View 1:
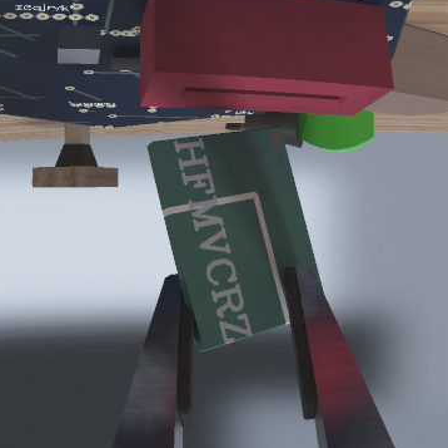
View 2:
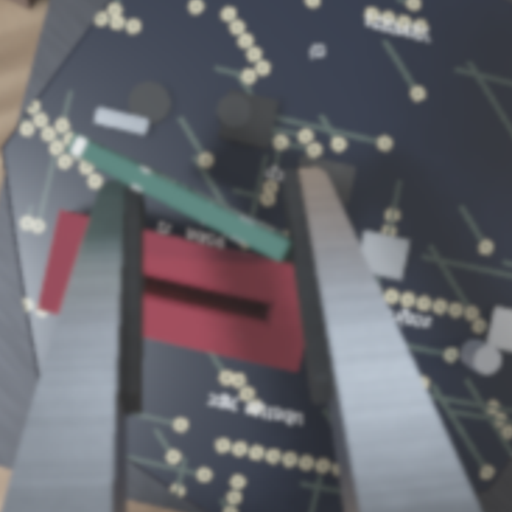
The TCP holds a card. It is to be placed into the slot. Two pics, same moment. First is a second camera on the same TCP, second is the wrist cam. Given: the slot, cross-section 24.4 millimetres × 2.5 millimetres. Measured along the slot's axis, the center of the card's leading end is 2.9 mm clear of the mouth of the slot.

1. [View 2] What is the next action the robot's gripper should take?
Swing the card's back end 11 degrees to the right and 3 degrees toward the bottom of the picture, pivoting on its leading end. Turn it 13 degrees anticlockwise, as seen from its back end. Move the card 7.2 mm to the left and 9.8 mm toward the bottom of the picture. Then slide it straight in.
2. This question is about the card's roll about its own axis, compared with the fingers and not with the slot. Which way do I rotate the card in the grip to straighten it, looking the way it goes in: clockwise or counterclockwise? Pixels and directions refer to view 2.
counterclockwise
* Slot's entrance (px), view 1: [266, 95]
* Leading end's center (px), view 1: [216, 135]
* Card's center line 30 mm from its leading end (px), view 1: [263, 317]
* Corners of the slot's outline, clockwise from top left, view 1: [187, 88], [344, 98], [337, 103], [183, 94]
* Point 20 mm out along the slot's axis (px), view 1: [275, 230]
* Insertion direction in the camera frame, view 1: [-0.07, -0.99, 0.13]
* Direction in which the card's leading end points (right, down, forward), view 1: [-0.25, -0.97, 0.05]
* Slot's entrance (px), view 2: [177, 292]
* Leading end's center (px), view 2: [232, 217]
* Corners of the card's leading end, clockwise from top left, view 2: [156, 169], [320, 251], [312, 266], [149, 183]
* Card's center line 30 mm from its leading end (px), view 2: [177, 197]
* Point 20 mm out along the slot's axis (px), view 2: [170, 304]
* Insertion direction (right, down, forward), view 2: [-0.06, 0.12, 0.99]
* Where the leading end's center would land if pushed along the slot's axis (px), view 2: [232, 217]
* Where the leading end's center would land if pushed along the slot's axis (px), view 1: [216, 118]
